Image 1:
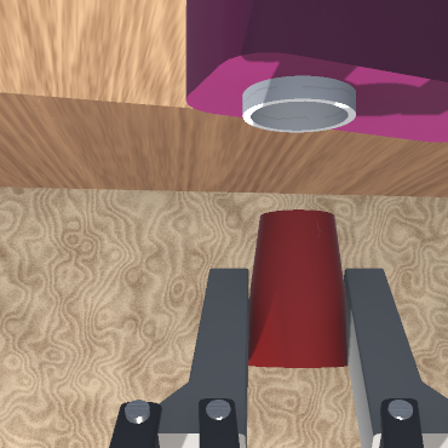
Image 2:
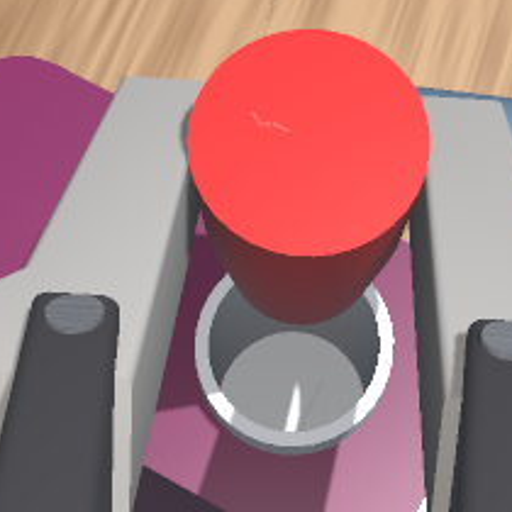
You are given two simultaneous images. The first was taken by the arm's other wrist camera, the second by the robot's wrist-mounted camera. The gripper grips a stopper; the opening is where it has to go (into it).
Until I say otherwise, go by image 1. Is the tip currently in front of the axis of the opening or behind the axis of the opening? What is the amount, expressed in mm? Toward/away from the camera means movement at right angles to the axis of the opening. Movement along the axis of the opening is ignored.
5.0 mm behind
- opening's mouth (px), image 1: x=299, y=117
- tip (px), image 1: x=297, y=216
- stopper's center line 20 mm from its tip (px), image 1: x=297, y=297
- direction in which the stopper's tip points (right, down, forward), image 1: [0.00, -1.00, 0.06]
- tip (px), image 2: x=302, y=250
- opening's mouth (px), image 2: x=294, y=342
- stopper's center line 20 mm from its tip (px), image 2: x=305, y=194
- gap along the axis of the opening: 23.2 mm
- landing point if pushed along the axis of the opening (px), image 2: x=299, y=306
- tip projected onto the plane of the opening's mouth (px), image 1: x=297, y=123
